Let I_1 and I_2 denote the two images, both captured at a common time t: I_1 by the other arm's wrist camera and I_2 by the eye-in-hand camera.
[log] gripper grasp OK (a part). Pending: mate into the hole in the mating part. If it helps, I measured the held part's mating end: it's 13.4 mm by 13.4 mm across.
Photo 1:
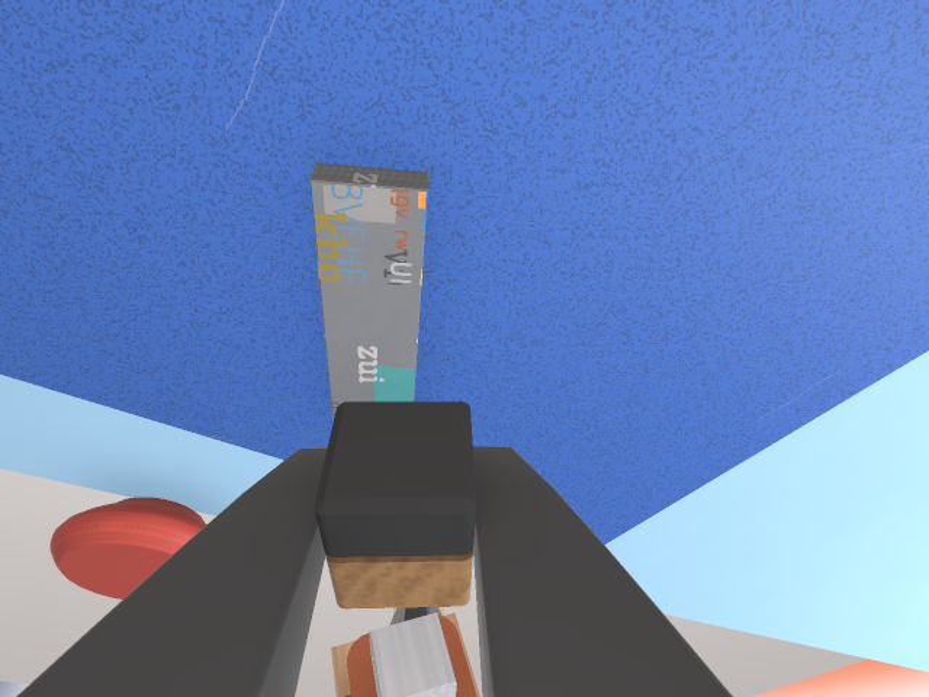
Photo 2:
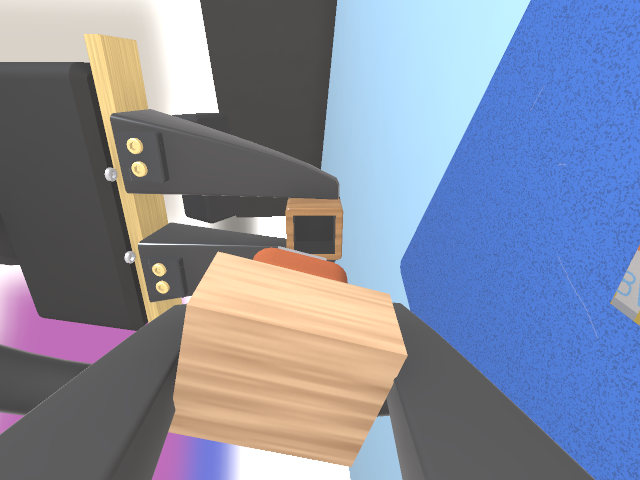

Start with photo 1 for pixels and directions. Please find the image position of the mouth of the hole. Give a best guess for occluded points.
(406, 547)
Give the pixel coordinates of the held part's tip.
(411, 655)
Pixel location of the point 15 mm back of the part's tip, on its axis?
(411, 691)
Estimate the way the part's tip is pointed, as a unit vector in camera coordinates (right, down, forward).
[0.05, -0.82, -0.58]
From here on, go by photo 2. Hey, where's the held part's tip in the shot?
(296, 271)
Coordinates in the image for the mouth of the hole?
(314, 235)
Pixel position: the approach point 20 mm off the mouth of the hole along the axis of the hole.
(315, 261)
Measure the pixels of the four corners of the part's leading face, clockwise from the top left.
(279, 246), (324, 257), (312, 295), (269, 284)
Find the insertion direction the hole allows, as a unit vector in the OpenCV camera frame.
[-0.02, -0.40, 0.92]
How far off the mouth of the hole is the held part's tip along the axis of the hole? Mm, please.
26.3 mm
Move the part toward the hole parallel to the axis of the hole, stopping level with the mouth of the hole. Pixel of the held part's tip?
(299, 235)
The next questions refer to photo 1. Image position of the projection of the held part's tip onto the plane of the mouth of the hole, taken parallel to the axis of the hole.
(405, 578)
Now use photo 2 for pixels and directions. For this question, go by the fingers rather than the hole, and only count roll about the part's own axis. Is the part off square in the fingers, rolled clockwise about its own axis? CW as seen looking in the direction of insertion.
Yes
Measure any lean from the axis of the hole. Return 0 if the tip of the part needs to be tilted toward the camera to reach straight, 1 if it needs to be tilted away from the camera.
1
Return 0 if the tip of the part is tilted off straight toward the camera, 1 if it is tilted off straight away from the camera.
0
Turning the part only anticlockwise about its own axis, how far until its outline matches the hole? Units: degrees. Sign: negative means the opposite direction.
15
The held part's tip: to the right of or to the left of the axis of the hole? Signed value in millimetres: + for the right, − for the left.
-5.2
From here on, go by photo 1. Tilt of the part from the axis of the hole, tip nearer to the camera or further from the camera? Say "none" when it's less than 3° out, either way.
none
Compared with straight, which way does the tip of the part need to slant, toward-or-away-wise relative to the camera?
Toward the camera
